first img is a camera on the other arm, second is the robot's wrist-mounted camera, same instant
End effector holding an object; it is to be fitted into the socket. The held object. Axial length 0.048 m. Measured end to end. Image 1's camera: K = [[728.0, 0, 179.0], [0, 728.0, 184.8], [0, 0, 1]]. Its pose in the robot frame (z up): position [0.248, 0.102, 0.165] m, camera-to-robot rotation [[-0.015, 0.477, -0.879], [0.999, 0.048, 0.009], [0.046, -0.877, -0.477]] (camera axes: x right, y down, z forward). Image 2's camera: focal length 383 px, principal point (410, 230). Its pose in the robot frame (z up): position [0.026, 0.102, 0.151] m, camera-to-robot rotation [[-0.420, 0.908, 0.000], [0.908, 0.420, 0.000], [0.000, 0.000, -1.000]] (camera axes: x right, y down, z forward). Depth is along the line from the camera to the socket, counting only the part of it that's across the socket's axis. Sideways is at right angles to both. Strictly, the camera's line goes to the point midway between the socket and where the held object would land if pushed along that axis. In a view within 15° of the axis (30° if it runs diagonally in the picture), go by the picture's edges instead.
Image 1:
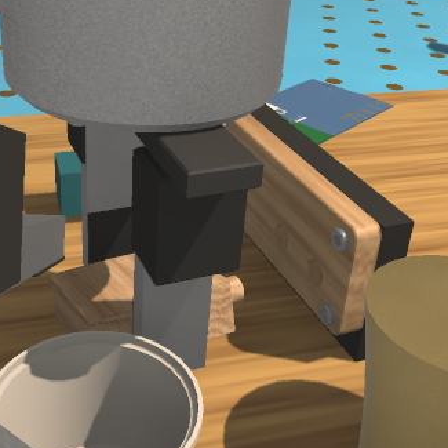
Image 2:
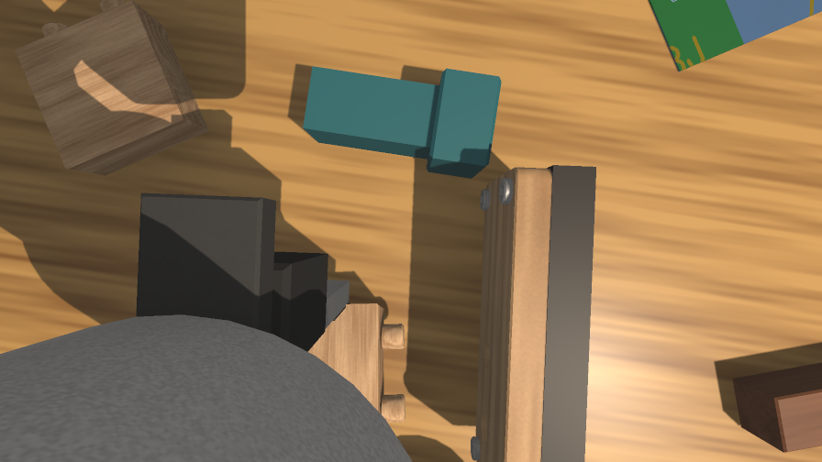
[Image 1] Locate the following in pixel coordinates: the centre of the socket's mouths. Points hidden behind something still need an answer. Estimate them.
(297, 254)

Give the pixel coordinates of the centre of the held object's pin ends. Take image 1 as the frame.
(221, 277)

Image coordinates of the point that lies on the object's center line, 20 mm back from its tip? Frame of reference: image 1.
(162, 294)

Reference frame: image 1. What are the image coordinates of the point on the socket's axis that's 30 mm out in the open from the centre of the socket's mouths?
(208, 271)

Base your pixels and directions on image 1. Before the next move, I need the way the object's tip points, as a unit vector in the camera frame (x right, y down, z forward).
[0.90, -0.21, 0.38]

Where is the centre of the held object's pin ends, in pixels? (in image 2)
(404, 371)

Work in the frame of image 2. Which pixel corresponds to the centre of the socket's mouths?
(485, 391)

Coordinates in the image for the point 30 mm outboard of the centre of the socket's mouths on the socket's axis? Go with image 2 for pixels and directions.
(382, 387)

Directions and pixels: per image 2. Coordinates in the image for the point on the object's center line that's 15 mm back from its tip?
(355, 372)

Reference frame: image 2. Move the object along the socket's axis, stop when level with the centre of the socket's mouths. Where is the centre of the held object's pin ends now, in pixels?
(482, 374)

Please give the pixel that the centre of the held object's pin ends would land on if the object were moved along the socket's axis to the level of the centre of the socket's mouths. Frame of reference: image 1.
(290, 263)

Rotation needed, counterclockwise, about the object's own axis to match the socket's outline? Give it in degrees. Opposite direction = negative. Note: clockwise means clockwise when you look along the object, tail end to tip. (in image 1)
-16

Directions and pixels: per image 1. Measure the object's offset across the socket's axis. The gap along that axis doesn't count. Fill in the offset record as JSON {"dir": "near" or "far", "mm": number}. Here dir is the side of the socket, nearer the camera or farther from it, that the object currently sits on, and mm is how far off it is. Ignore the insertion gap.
{"dir": "far", "mm": 5.7}

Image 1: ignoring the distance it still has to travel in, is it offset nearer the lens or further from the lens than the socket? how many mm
further from the lens, 5.7 mm

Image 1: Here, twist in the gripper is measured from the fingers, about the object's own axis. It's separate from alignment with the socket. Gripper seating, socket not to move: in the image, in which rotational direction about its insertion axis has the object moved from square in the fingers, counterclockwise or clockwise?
Counterclockwise

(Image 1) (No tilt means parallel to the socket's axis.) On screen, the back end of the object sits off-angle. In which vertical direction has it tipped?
Down

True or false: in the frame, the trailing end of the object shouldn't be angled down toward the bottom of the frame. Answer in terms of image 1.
True

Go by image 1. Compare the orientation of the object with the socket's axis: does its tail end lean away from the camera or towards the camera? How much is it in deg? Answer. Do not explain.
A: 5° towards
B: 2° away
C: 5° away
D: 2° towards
D

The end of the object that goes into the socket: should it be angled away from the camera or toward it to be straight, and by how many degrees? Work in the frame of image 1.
Toward the camera, 2°

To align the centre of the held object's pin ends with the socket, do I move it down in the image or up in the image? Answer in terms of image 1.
up

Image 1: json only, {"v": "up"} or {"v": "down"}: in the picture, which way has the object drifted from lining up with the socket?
{"v": "down"}
